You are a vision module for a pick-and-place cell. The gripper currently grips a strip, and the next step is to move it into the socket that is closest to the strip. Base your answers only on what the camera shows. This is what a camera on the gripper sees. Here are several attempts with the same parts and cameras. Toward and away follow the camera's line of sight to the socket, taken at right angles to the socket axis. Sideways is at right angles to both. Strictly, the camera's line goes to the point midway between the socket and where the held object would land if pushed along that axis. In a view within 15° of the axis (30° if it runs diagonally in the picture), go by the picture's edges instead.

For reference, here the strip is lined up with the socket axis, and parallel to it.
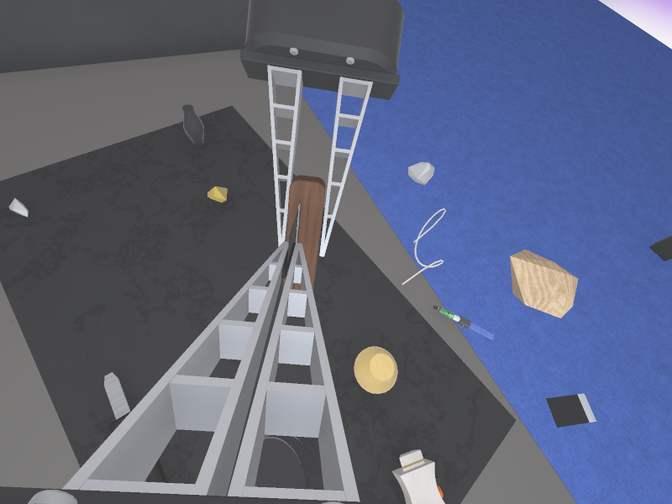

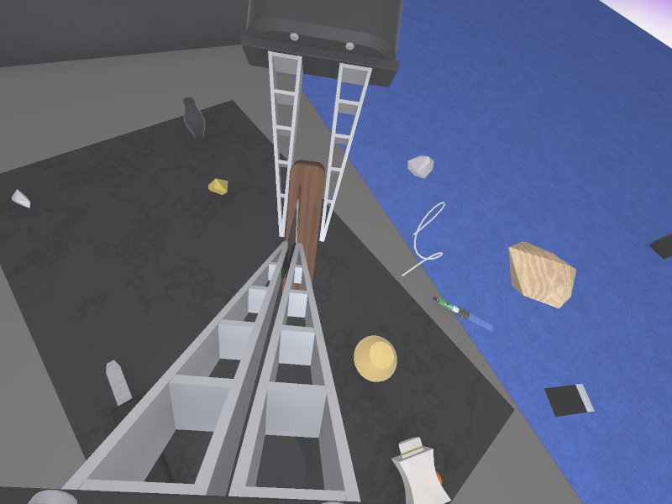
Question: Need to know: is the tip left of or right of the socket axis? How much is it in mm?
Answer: Right, 1.7 mm
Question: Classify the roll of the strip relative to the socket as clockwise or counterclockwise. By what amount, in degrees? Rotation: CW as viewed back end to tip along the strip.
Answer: Counterclockwise, 2°
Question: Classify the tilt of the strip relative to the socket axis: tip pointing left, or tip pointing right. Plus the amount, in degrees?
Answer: Left, 2°
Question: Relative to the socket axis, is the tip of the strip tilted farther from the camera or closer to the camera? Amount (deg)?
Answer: Closer, 3°
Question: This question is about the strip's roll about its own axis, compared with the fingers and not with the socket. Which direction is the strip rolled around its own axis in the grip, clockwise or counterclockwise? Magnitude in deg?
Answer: Counterclockwise, 2°
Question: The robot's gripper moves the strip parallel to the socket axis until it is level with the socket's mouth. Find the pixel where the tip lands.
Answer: (298, 218)

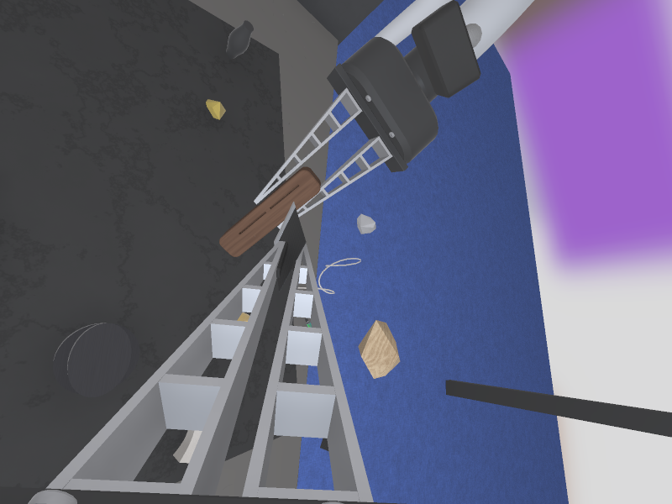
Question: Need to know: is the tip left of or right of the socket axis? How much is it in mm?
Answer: Right, 6.9 mm
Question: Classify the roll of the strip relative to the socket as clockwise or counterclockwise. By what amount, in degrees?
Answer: Counterclockwise, 23°
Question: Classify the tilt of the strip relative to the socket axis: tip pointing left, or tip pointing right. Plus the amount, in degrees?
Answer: Left, 12°
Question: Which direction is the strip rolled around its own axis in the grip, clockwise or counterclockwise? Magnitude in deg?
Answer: Clockwise, 21°
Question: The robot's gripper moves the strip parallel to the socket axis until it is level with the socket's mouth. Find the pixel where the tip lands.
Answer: (292, 199)

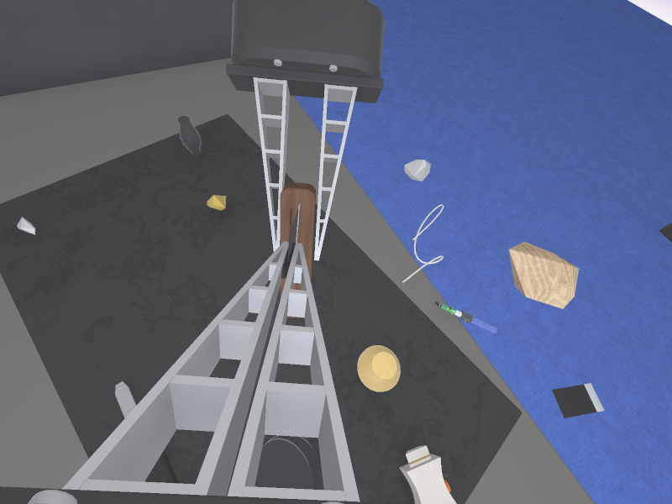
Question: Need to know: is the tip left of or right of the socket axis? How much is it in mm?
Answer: Right, 3.3 mm
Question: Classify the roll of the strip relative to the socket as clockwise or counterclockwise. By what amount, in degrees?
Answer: Clockwise, 3°
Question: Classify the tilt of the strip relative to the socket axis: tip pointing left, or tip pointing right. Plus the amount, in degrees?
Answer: 0°
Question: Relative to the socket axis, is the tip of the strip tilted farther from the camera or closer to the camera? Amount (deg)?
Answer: 0°
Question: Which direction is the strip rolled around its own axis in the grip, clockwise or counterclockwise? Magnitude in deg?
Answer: 0°
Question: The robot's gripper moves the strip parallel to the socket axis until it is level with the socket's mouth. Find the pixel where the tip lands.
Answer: (298, 223)

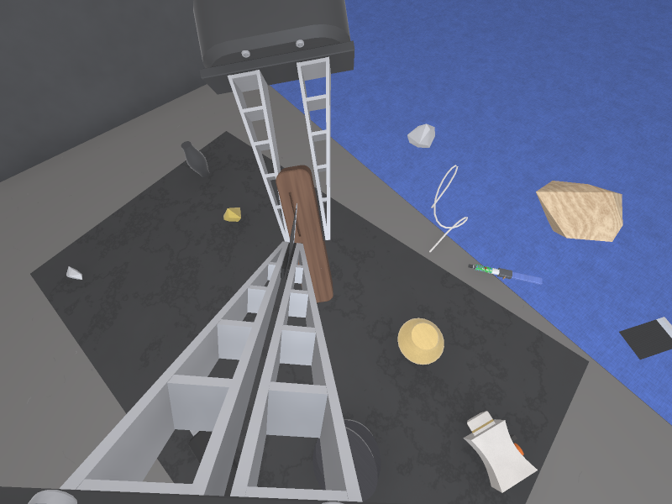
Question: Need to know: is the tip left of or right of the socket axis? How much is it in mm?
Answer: Right, 2.1 mm
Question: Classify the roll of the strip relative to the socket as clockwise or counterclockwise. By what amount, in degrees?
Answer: Clockwise, 17°
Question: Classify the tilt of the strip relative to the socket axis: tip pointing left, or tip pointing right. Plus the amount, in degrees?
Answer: Left, 2°
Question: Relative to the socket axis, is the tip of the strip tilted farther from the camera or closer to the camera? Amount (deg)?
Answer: Farther, 1°
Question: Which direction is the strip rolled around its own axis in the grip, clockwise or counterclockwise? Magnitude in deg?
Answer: 0°
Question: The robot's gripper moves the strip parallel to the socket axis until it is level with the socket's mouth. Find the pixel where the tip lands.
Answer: (296, 221)

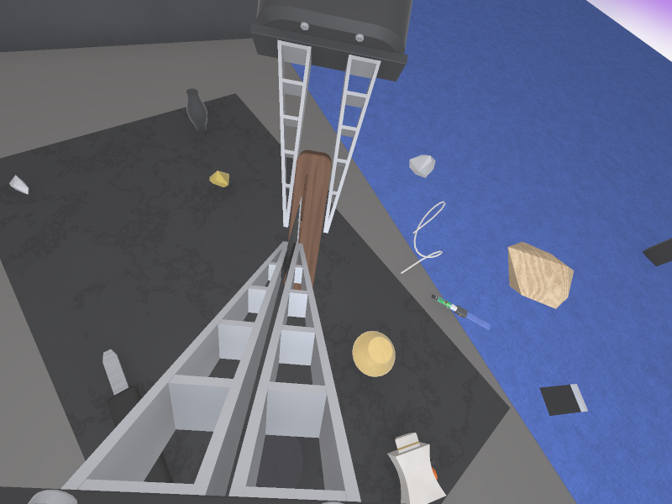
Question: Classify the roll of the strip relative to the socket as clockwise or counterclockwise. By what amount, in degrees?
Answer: Counterclockwise, 2°
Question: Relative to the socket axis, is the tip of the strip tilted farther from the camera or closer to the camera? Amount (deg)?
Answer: Closer, 8°
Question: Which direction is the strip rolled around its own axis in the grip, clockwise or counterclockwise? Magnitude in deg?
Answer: 0°
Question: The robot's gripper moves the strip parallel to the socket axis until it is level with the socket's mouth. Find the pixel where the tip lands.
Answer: (301, 213)

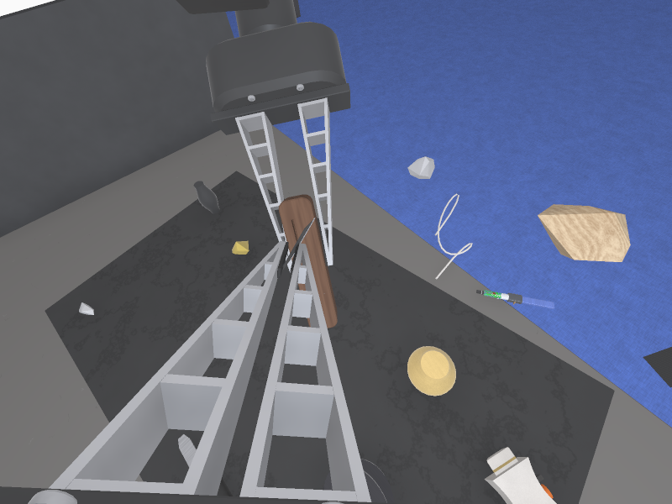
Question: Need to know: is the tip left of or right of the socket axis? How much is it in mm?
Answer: Right, 2.7 mm
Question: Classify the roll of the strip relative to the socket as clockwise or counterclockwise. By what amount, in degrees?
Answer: Clockwise, 42°
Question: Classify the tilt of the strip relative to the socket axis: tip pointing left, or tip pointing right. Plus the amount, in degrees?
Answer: Right, 4°
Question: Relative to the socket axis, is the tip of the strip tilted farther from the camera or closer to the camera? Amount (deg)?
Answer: Farther, 6°
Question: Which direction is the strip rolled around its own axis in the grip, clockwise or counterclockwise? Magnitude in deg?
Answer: Clockwise, 24°
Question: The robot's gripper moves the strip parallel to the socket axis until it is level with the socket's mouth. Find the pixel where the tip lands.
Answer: (304, 234)
